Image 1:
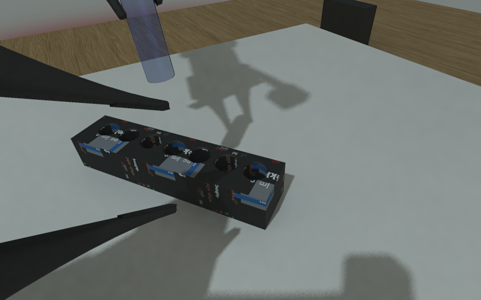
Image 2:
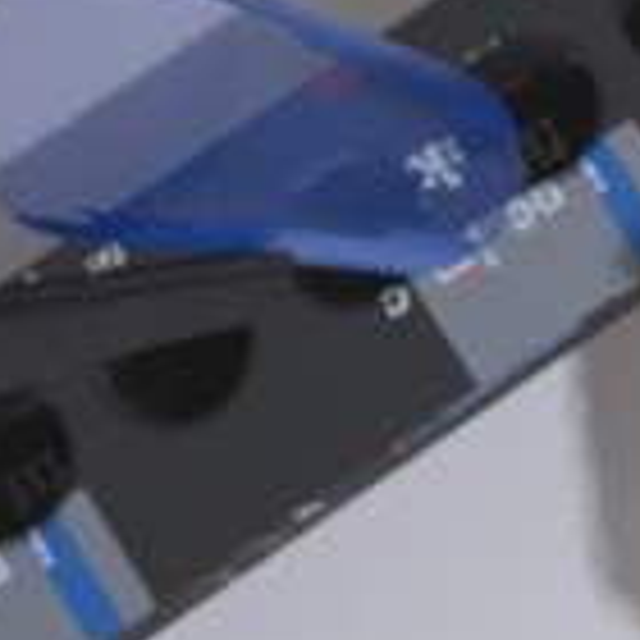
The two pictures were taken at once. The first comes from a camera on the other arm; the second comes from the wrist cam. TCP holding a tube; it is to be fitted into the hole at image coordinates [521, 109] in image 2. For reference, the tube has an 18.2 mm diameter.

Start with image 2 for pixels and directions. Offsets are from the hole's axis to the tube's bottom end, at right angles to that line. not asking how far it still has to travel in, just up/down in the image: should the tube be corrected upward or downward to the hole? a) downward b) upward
b
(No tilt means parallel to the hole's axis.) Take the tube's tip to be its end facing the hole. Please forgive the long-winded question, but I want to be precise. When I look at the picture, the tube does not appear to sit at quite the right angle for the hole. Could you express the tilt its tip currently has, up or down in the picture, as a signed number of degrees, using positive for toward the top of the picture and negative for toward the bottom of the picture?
+2°
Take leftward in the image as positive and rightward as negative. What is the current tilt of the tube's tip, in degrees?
-9°
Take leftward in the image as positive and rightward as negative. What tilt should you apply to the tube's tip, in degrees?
9°
